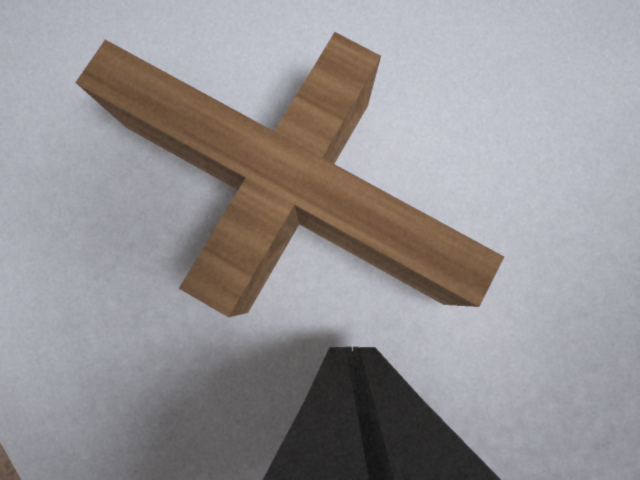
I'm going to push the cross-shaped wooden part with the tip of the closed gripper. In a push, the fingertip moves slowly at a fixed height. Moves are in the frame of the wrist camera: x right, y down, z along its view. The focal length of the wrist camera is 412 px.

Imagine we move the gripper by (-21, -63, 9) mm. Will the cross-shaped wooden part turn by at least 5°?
No.

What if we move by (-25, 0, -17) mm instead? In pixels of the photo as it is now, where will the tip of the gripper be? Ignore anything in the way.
(259, 393)

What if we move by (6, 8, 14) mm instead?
(366, 384)

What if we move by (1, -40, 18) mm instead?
(349, 238)

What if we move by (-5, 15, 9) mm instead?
(332, 410)
